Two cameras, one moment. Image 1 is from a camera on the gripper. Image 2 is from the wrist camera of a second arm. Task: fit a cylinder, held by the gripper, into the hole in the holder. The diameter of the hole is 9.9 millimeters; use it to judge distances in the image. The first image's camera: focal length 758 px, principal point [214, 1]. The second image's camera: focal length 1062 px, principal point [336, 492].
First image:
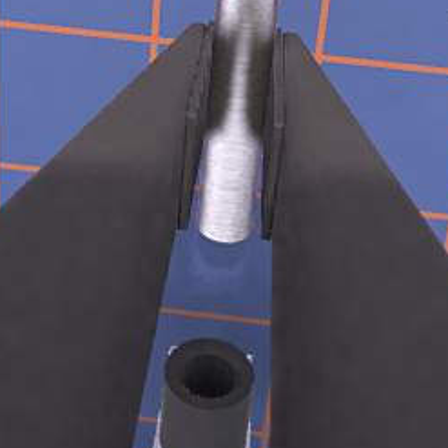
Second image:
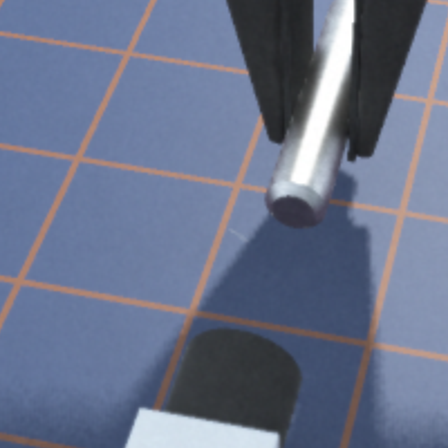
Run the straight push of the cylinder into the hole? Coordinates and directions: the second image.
Yes. It's lined up and straight, so guide it straight in.
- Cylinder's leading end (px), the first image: [224, 231]
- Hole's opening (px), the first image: [209, 371]
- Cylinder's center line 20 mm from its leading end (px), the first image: [235, 122]
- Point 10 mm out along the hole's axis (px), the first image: [214, 326]
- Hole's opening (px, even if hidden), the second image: [243, 367]
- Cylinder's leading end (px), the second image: [293, 212]
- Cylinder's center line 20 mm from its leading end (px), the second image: [322, 121]
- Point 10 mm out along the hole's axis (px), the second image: [261, 311]
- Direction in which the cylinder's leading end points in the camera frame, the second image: [-0.21, 0.84, -0.50]
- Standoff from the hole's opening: 2.93 cm
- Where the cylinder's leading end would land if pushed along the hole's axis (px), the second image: [243, 367]
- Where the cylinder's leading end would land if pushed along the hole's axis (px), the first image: [209, 371]
